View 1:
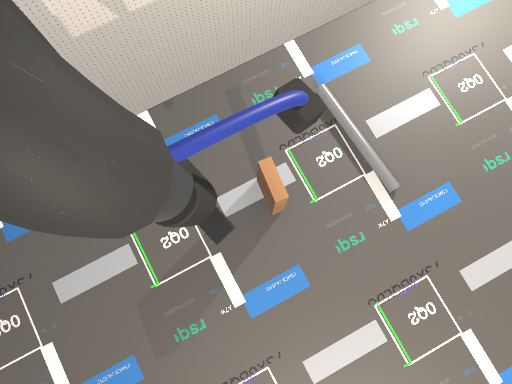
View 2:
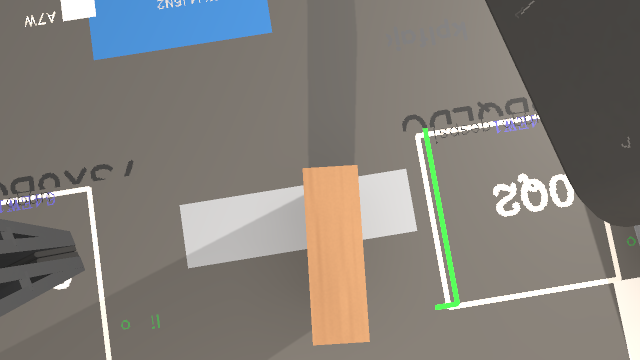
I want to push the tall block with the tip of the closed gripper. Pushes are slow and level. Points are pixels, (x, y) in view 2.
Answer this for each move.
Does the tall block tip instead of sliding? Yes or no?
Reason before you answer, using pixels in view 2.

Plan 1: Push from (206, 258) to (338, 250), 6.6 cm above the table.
Center of mass: (332, 249)
The push is 6.6 cm up, and the edge of the base is 0.9 cm past the center of mass.
Tipping takes table friction over about 0.1, and most tables have more.
Answer: Yes
